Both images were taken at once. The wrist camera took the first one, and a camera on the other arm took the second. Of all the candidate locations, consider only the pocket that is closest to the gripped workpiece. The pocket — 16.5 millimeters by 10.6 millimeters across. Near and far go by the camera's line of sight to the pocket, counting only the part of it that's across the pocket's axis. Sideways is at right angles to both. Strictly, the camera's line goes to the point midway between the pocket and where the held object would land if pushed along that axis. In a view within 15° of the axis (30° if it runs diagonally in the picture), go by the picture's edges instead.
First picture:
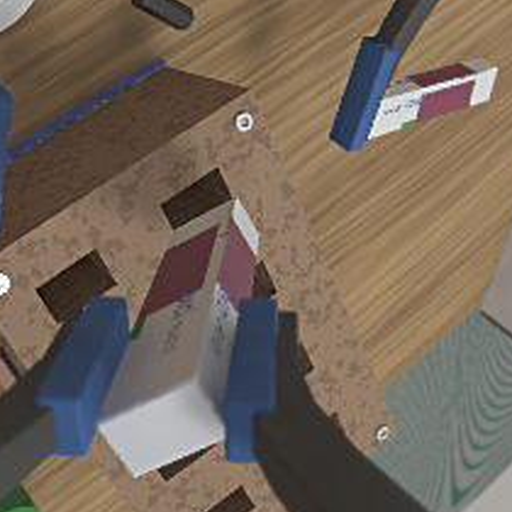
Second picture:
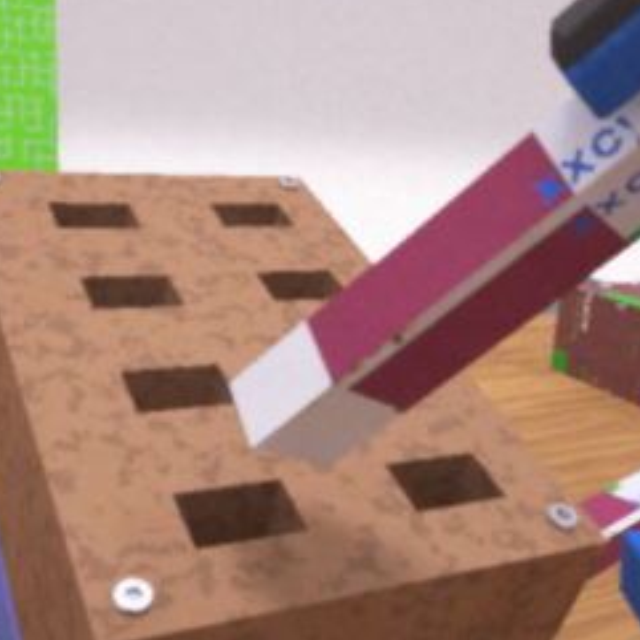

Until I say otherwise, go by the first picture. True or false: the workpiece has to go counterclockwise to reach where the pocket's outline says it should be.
False.

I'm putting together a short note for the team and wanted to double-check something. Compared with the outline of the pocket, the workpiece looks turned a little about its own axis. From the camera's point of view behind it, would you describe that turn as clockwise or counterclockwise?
Counterclockwise

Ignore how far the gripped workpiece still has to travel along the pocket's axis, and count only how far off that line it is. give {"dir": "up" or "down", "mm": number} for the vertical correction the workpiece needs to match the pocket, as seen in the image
{"dir": "up", "mm": 3}

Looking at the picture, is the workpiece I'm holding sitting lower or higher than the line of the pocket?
lower

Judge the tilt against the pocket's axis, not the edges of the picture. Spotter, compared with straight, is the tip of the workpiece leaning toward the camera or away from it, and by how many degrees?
Away from the camera, 28°

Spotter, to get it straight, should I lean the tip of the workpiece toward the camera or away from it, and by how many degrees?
Toward the camera, 28°

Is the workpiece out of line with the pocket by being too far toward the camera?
Yes

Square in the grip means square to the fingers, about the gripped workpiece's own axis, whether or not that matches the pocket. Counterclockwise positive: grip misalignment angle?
+29°

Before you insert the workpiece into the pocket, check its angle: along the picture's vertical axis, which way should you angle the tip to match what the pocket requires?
Down

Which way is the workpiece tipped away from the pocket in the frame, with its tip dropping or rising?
rising

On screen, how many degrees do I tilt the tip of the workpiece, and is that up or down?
18°, down
